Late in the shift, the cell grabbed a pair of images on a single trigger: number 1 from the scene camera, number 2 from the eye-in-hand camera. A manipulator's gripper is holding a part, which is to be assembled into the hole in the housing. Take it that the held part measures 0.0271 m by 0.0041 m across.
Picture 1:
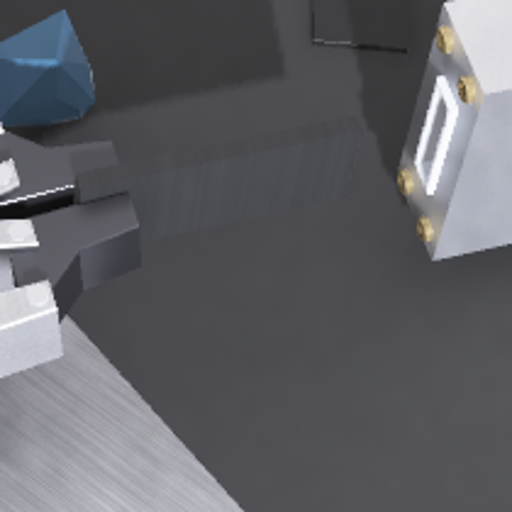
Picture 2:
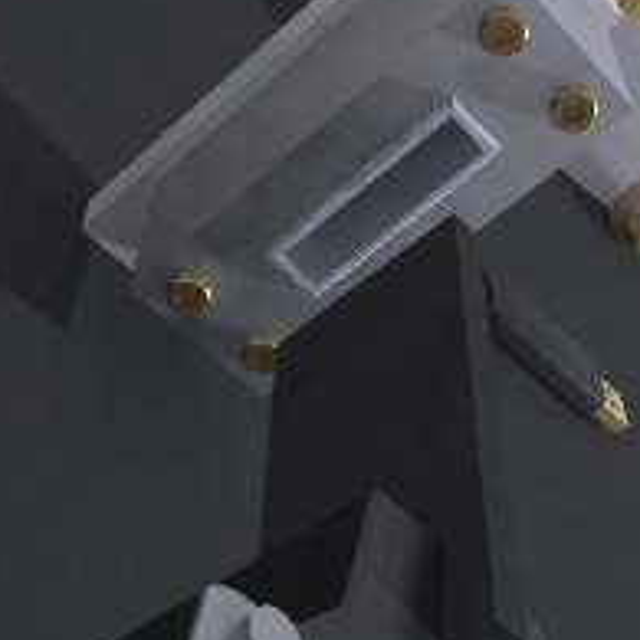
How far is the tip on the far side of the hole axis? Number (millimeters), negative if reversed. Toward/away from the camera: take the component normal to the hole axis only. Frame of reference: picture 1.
1
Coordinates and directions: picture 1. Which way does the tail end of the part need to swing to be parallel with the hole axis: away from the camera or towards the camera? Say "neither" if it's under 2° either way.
neither
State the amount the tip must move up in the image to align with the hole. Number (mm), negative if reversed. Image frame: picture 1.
1
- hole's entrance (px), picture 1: (431, 137)
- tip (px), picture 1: (351, 157)
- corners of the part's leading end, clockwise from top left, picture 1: (357, 114), (363, 130), (345, 198), (339, 182)
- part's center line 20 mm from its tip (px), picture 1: (263, 175)
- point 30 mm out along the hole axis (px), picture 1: (301, 164)
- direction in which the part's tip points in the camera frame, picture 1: [0.96, -0.21, 0.19]
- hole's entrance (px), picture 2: (380, 205)
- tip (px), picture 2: (375, 290)
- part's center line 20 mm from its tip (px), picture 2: (376, 395)
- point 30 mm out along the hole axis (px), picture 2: (383, 342)
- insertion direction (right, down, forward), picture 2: [-0.07, -0.59, 0.81]
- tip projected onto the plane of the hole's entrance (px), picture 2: (374, 211)
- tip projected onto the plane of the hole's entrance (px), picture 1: (430, 140)
